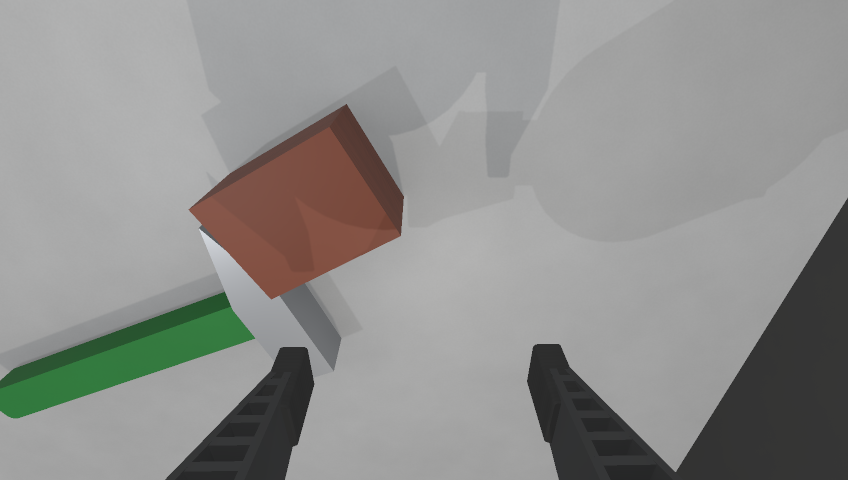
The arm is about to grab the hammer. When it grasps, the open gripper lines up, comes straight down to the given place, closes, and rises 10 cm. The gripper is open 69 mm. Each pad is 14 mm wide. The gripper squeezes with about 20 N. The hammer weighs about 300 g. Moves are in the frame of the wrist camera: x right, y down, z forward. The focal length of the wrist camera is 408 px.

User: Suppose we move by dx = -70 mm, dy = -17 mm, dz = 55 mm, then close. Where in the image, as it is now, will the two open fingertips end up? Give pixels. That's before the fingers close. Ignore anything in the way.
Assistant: (190, 290) and (343, 288)

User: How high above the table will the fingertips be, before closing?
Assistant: 11 mm

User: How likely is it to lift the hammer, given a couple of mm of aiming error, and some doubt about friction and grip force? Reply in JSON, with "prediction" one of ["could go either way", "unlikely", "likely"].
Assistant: {"prediction": "likely"}

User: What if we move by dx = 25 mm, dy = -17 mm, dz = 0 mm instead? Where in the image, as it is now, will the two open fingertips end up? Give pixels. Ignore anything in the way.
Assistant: (389, 312) and (606, 310)

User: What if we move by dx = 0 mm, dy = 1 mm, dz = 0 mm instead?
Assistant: (311, 368) and (529, 366)

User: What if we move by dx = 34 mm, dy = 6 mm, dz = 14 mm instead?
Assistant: (419, 371) and (615, 368)

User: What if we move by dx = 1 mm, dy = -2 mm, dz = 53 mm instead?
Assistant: (346, 324) and (500, 322)

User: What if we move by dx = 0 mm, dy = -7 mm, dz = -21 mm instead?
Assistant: (289, 362) and (549, 359)
